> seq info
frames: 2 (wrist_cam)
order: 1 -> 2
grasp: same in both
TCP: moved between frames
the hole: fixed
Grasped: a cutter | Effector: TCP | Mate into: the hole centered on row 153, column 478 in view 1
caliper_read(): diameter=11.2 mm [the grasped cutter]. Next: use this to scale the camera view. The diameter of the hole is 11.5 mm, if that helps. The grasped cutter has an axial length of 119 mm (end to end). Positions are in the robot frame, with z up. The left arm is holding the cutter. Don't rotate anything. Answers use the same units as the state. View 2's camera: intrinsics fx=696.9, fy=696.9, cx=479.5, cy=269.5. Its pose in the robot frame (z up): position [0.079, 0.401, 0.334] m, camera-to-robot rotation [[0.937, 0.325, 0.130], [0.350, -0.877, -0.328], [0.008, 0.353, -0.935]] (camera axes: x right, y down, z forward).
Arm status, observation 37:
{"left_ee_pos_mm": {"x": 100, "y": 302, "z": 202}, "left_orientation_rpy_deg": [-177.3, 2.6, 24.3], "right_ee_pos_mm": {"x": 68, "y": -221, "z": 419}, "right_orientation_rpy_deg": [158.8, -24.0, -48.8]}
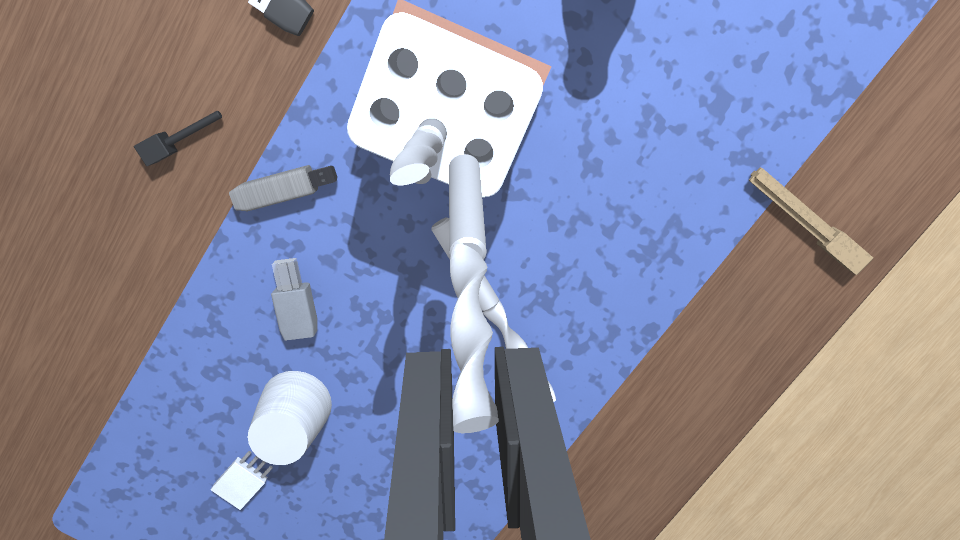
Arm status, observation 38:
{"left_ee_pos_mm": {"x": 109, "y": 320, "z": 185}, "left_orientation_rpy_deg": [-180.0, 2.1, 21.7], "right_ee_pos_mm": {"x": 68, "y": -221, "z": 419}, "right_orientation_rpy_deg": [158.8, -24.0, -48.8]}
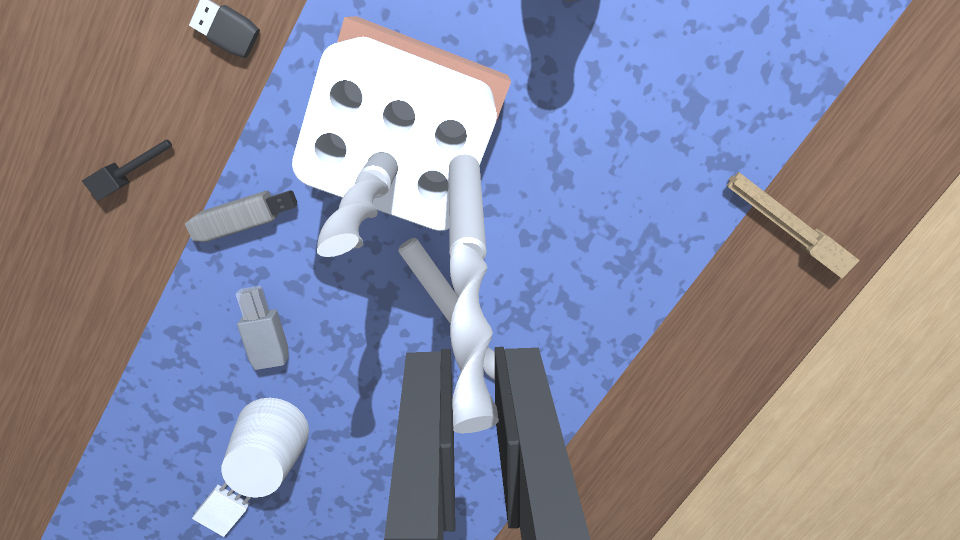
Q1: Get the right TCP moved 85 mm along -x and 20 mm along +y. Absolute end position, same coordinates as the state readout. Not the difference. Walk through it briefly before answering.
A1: Now at {"x": 68, "y": -221, "z": 419}
Move by {"x": -85, "y": 20, "z": 0}
x: 68 - 85 = -17
y: -221 + 20 = -201
z: 419 + 0 = 419
Final answer: {"x": -17, "y": -201, "z": 419}
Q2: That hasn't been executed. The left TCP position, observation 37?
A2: {"x": 100, "y": 302, "z": 202}
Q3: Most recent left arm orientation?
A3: [-180.0, 2.1, 21.7]
